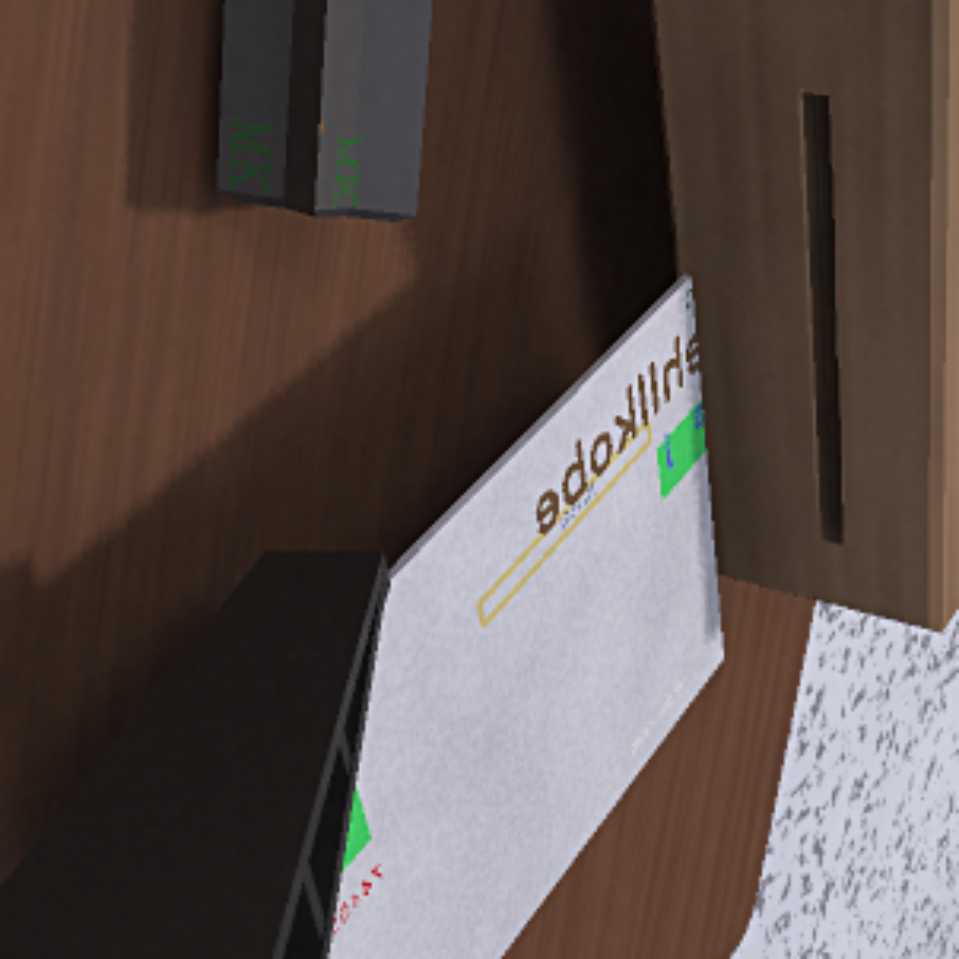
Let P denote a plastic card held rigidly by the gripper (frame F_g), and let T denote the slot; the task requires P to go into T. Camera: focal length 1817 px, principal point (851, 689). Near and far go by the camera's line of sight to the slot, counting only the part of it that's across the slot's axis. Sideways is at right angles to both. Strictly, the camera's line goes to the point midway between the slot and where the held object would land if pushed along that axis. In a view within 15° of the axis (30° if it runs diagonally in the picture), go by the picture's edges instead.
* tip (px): (706, 482)
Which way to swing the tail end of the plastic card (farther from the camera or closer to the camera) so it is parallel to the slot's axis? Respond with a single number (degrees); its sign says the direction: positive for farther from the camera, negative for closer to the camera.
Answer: -1
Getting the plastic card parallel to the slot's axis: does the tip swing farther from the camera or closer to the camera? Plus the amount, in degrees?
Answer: farther, 1°
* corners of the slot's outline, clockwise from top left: (801, 93), (827, 98), (842, 546), (820, 541)
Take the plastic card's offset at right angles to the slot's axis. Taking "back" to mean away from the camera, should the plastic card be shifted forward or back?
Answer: forward
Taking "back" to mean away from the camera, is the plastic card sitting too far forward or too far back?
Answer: too far back
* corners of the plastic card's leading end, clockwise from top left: (685, 285), (692, 287), (723, 648), (717, 647)
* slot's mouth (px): (823, 340)
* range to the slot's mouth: 20.5 cm
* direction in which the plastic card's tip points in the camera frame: [0.41, -0.62, 0.67]
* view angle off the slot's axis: 39°
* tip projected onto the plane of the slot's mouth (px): (740, 443)
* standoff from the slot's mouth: 8.7 mm
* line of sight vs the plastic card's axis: 46°
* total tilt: 1°
